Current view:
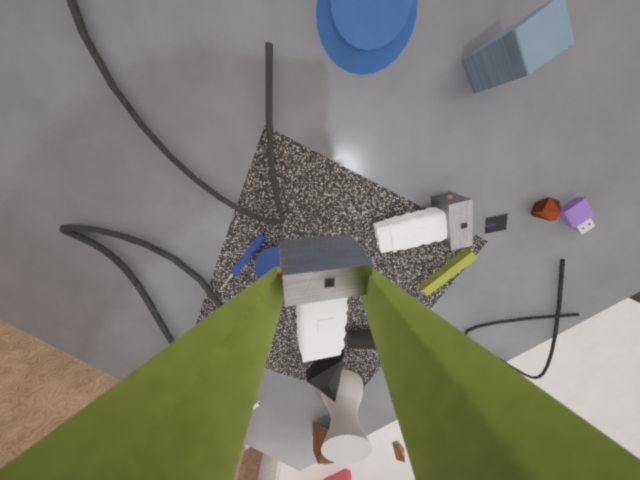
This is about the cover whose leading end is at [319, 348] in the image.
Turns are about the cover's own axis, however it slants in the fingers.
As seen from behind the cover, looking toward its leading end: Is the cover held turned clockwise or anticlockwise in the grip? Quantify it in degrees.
Anticlockwise, 13°

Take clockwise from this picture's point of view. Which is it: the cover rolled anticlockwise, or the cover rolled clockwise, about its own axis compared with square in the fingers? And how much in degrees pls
Anticlockwise, 13°

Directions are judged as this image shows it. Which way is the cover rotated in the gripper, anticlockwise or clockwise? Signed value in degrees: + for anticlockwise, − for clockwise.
13

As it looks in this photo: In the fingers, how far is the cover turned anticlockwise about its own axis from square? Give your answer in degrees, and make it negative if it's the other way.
13
